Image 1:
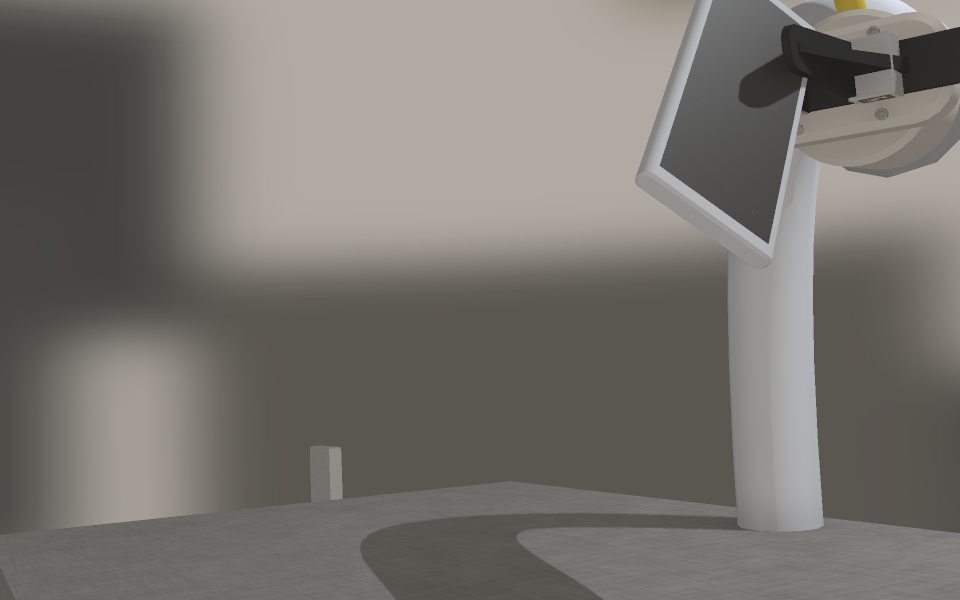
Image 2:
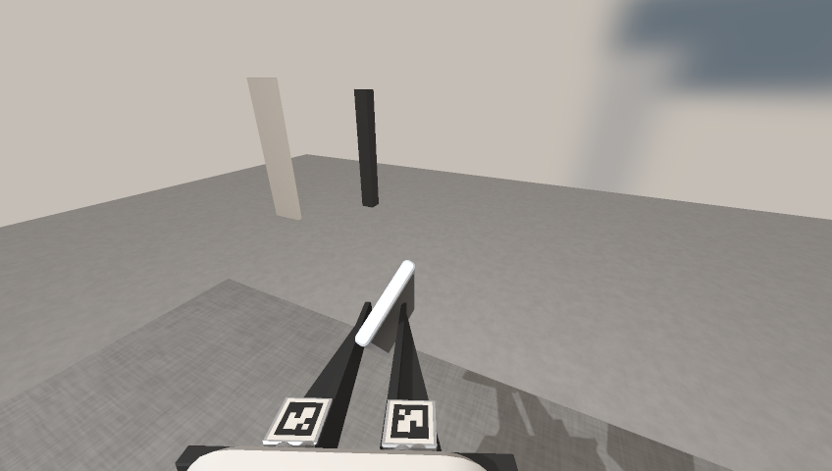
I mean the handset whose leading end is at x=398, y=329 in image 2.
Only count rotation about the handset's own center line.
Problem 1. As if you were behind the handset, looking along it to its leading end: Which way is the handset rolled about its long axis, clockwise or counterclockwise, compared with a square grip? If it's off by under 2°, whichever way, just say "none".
clockwise
